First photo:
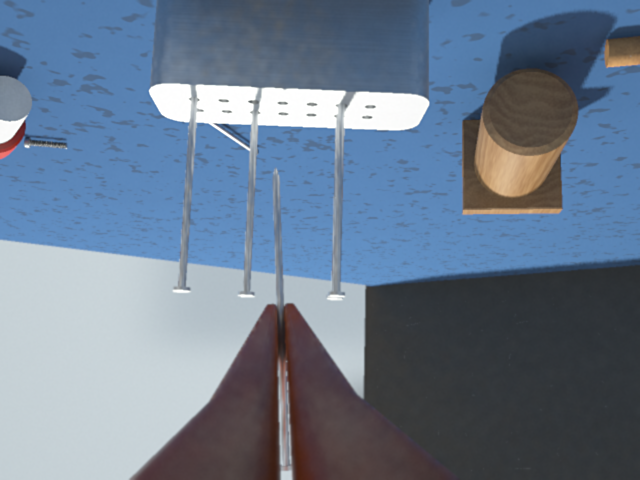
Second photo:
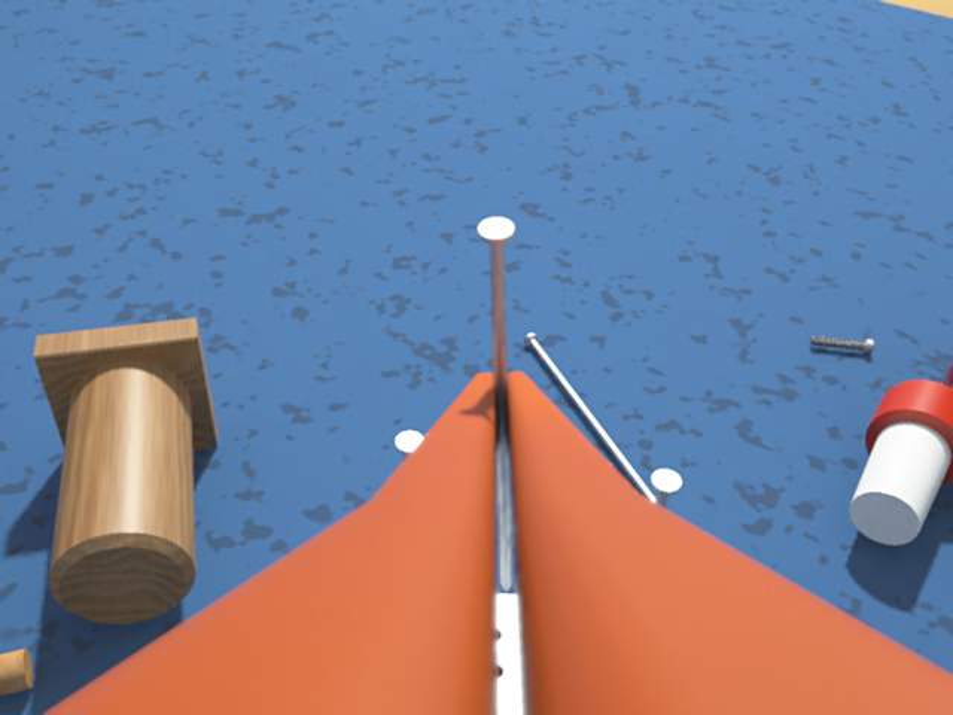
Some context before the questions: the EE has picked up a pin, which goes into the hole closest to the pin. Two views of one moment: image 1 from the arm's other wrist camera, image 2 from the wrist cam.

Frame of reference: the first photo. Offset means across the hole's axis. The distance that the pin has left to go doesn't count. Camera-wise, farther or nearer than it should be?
Nearer
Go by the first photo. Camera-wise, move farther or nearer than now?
Farther
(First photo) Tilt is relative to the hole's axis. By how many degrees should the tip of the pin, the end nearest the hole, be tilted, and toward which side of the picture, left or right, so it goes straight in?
4° to the right
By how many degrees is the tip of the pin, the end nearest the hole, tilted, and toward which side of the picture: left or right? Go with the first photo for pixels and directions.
4° to the left
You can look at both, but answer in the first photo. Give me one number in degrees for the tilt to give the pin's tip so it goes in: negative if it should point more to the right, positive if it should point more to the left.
-4°
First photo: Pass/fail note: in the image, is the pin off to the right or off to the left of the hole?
Off to the left
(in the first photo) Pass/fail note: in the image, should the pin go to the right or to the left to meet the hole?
To the right
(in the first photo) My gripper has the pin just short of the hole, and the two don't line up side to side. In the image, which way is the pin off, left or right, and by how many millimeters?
Left, 1 mm
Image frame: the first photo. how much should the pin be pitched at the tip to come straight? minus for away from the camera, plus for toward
+3°
